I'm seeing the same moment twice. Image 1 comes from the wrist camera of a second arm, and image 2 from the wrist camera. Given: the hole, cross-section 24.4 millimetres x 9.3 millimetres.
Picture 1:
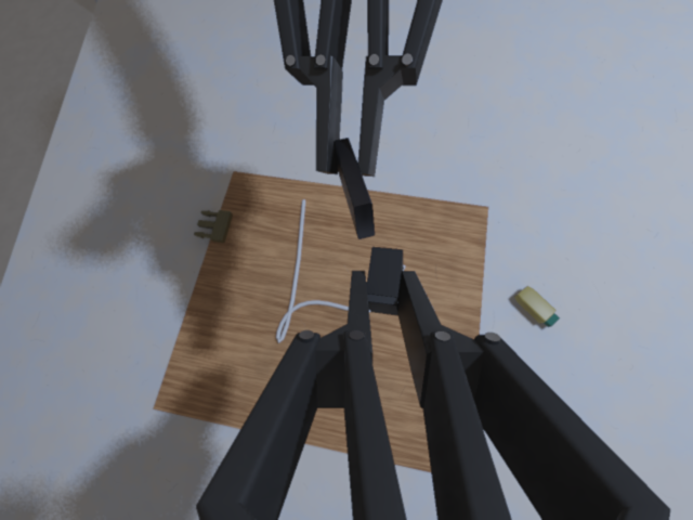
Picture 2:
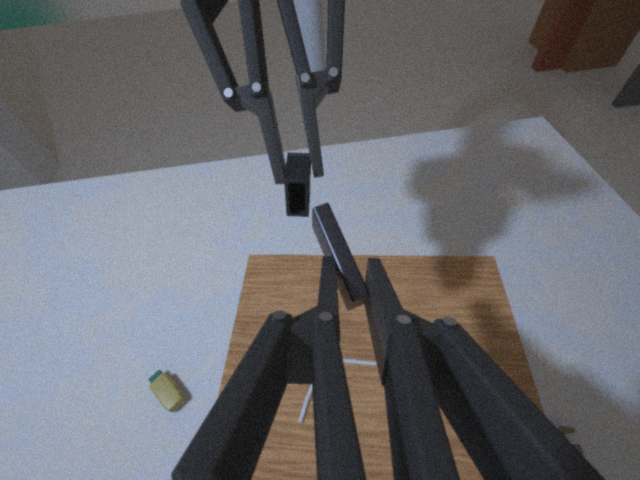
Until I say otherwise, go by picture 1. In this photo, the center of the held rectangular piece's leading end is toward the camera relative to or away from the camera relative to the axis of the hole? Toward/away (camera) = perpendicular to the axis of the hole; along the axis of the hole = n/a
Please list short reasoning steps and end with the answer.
Picture 1: tip at (364, 222), hole at (389, 257)
Picture 2: tip at (319, 215), hole at (297, 199)
Let g be the gap along the axis, d the offset away from picture 1's camera, and s the offset to the right in picture 1
s ≈ -13.4 mm
In picture 1 it looks 15.1 mm out along the axis: 0.95 g - 0.3 d - 0.01 s = 15.1
In picture 2 it looks 6.9 mm out along the axis: 0.7 g + 0.7 d + 0.16 s = 6.9
Solving: g = 15.1 mm, d = -2.2 mm
Answer: Toward
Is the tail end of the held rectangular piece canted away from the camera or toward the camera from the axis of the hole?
Away
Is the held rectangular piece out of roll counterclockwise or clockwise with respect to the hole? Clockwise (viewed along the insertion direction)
Counterclockwise
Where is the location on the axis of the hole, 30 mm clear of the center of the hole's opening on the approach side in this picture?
(396, 199)
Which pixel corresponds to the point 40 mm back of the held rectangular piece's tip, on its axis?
(347, 167)
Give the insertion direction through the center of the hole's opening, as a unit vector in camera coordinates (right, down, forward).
[-0.16, 0.95, -0.27]
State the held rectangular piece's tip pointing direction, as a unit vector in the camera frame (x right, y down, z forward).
[0.21, 0.79, -0.58]
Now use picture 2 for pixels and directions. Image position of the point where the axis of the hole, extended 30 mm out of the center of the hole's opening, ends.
(292, 241)
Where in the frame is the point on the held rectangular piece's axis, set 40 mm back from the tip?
(350, 286)
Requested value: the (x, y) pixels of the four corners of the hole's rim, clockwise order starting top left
(287, 182), (305, 183), (305, 215), (289, 214)
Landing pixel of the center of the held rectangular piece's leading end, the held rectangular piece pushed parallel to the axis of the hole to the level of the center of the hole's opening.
(320, 195)
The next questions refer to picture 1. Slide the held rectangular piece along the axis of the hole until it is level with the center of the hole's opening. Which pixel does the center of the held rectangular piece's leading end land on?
(360, 252)
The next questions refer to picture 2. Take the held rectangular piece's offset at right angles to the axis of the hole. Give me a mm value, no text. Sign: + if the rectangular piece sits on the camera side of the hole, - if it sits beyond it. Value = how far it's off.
4.3
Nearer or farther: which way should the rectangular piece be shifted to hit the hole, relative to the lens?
Farther
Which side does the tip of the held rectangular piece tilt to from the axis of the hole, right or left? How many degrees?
Left, 24 degrees
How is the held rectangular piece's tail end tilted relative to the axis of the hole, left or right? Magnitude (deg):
Right, 24 degrees
